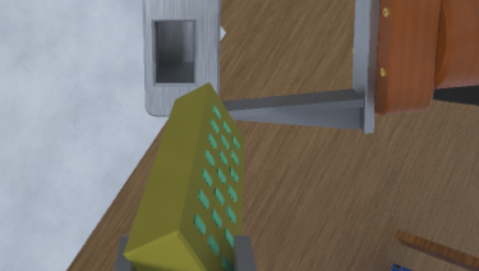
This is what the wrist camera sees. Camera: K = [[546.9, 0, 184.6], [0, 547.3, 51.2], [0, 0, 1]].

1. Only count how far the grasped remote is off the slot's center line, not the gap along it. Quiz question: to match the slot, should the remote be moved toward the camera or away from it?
Toward it
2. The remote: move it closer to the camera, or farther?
Closer
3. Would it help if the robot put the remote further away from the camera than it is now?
No
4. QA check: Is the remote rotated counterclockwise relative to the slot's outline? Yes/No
Yes
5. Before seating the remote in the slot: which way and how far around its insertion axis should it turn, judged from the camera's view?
clockwise 31°
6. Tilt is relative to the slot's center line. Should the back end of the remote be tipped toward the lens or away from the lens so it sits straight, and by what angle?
Toward the lens, 2°
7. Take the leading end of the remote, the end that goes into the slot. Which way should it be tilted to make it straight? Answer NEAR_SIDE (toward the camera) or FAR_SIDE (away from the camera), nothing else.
FAR_SIDE
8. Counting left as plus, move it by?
16.3 mm
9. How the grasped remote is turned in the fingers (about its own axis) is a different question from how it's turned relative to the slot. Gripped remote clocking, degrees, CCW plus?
+31°
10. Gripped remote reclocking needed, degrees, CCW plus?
-31°
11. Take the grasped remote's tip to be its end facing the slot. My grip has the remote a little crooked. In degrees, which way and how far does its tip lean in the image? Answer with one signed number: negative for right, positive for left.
-7°
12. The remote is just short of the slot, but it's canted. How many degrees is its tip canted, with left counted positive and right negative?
-7°
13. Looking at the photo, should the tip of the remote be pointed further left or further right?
It should be pointed further left.
